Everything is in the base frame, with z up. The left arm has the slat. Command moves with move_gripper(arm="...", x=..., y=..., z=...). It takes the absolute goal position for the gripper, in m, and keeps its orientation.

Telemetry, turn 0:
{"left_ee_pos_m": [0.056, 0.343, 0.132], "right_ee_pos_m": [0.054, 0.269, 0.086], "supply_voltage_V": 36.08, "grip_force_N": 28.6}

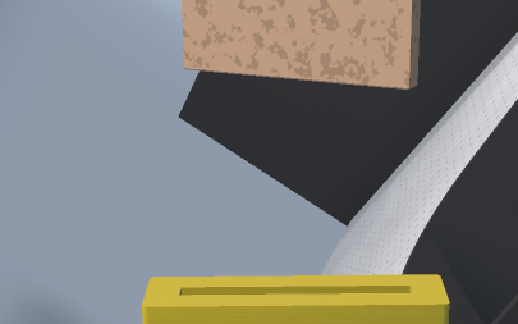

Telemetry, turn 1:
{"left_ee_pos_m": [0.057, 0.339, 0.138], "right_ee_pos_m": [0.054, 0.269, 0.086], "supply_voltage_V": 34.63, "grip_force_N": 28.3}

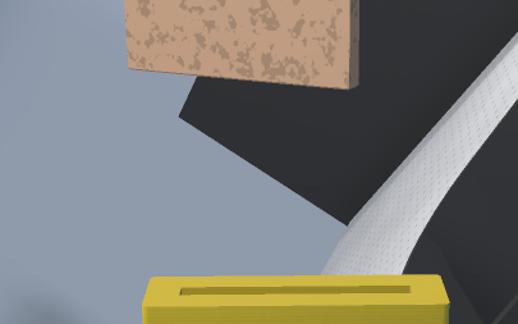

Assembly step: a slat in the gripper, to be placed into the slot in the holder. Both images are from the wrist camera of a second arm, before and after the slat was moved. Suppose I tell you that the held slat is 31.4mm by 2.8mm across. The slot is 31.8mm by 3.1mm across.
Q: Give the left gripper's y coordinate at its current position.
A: 0.339
